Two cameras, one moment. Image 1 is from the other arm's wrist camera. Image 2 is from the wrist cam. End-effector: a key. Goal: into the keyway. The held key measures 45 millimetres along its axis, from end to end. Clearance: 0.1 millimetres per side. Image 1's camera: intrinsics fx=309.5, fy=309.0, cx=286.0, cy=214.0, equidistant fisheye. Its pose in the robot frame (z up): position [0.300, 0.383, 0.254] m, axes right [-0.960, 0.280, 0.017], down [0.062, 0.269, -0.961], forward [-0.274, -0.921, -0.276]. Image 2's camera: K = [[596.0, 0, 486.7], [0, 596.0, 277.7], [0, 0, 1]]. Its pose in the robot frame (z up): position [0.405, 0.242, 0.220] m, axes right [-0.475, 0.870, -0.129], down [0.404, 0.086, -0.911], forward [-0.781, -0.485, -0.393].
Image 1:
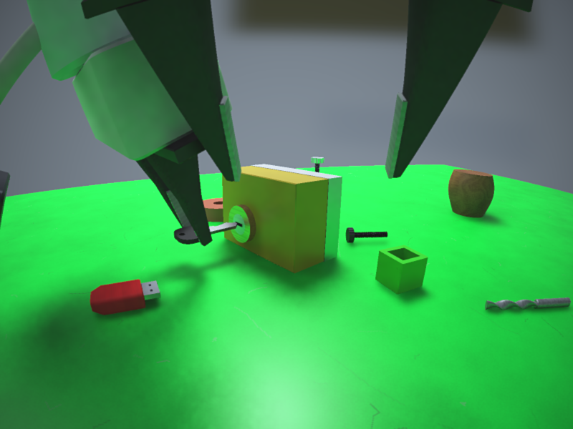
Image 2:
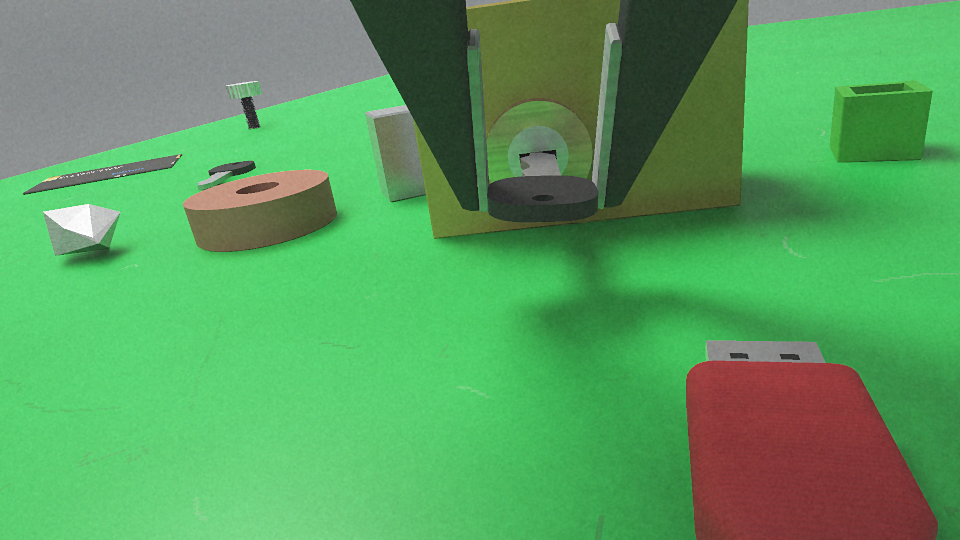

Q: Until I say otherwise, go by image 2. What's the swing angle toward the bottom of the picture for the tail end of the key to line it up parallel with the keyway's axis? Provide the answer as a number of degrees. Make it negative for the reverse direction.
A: 0.0
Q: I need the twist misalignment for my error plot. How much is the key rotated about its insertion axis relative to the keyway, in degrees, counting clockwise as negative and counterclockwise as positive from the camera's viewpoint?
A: -5.0°
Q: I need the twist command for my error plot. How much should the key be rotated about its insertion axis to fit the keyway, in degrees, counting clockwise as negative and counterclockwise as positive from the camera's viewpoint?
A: 5.0°
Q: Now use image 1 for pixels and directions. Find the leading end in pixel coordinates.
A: x=235, y=224
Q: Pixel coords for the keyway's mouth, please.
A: x=238, y=224
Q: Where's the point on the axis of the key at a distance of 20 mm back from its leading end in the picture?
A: x=210, y=229
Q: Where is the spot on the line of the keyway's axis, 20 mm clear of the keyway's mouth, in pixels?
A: x=214, y=230
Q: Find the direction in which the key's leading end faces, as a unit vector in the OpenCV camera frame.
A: [0.74, -0.17, 0.65]
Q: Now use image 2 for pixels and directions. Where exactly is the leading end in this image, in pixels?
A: x=535, y=157
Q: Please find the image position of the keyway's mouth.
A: x=537, y=156
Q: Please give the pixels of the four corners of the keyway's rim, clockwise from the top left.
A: x=519, y=154, x=556, y=149, x=556, y=159, x=520, y=163
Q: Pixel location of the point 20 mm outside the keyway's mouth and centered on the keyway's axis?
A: x=541, y=176
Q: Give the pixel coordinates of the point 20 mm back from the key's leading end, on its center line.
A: x=538, y=177
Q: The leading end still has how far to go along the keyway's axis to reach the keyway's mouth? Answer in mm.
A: 2 mm
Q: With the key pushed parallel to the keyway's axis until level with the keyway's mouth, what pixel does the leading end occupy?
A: x=535, y=155
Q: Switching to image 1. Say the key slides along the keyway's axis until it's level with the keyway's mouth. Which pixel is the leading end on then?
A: x=238, y=223
